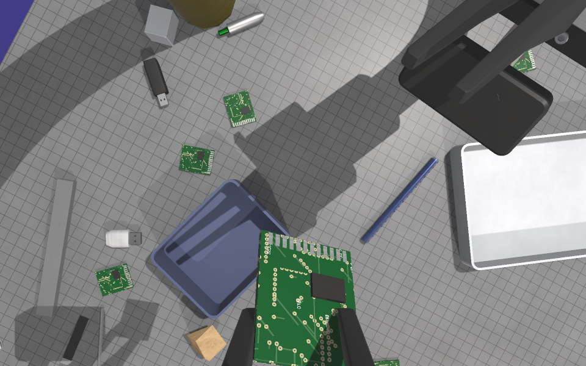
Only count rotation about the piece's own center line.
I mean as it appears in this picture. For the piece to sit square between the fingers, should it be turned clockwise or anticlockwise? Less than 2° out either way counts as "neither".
Anticlockwise
